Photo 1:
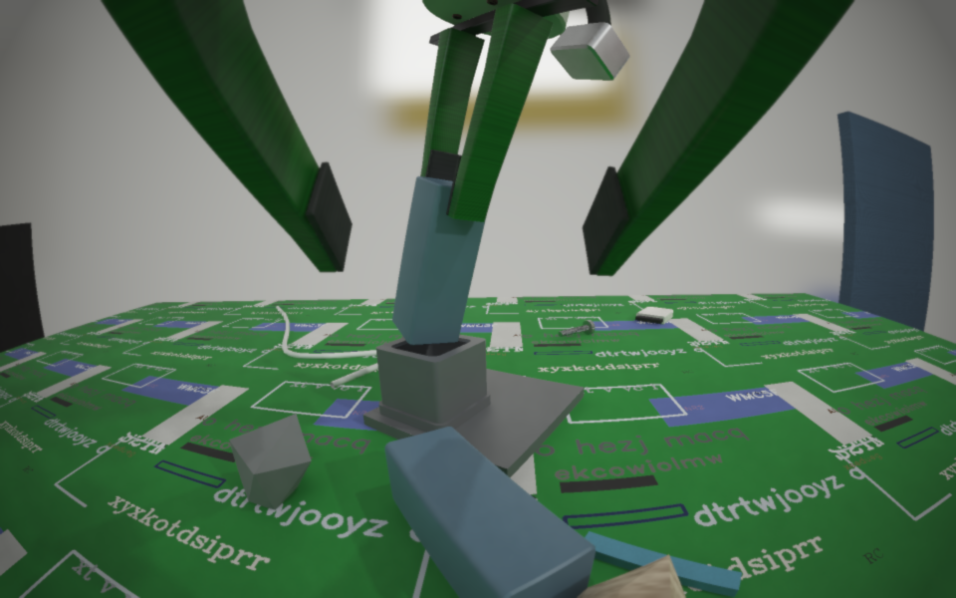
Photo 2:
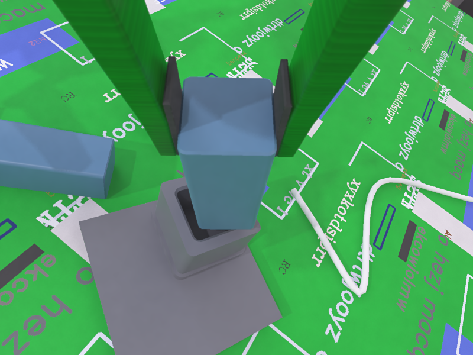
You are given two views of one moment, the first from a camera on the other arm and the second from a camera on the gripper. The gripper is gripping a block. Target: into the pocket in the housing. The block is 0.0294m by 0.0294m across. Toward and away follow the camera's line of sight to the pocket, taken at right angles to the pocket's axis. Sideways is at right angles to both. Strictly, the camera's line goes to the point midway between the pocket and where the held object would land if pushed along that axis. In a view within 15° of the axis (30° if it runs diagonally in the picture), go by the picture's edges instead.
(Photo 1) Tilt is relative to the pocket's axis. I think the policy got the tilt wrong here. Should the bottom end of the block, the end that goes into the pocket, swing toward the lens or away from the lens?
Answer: toward
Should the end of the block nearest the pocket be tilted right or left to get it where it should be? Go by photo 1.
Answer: right
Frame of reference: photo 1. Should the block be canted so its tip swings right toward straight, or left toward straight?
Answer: Right
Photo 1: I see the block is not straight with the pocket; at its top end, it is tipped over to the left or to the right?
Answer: It is tipped to the right.
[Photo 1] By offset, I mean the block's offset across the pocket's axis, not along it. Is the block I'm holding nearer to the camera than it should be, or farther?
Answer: It's farther than it should be.
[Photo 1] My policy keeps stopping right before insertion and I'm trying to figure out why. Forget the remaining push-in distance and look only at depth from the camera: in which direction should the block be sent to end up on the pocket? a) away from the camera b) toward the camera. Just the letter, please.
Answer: b
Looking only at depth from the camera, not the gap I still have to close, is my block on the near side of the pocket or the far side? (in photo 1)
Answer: It's on the far side.
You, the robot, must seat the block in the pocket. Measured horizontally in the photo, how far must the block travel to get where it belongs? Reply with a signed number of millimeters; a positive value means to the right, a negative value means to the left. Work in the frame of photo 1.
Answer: +3.3 mm
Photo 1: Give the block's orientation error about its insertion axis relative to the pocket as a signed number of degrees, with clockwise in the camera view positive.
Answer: 25°
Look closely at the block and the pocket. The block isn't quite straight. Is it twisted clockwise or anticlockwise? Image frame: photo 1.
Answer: clockwise
